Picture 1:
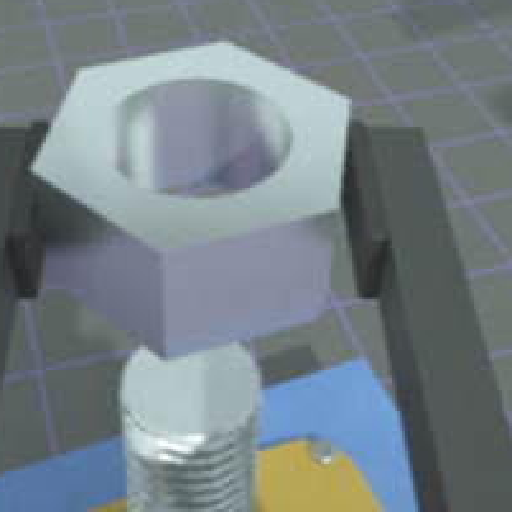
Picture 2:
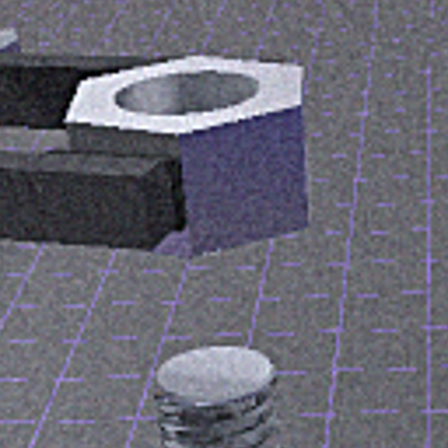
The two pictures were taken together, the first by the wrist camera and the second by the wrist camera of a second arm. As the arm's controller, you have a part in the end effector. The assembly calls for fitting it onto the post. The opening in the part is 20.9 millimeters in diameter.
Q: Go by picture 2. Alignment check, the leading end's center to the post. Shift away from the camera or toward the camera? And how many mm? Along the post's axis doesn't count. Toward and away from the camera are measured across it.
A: 1 mm away
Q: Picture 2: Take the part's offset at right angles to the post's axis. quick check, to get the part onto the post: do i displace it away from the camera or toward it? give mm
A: away from the camera, 1 mm
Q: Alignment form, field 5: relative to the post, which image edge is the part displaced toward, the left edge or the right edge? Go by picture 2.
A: Right edge
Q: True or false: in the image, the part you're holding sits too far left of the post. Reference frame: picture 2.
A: False
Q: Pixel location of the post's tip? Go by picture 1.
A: (191, 378)
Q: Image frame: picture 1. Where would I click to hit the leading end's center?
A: (197, 241)
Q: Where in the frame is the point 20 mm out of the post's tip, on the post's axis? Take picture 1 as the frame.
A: (190, 281)
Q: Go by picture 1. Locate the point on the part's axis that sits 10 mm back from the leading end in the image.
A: (197, 180)
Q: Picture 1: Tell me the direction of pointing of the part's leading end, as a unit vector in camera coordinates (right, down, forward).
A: [0.00, 0.77, 0.64]
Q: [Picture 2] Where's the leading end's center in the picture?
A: (200, 211)
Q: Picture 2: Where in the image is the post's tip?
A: (213, 371)
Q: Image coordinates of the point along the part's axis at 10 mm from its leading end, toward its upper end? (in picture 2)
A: (192, 142)
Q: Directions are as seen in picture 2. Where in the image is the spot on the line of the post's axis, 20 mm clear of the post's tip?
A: (199, 247)
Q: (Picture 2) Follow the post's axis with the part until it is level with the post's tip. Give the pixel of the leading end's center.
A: (217, 374)
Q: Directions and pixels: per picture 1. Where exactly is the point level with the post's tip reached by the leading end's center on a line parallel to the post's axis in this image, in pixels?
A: (197, 372)
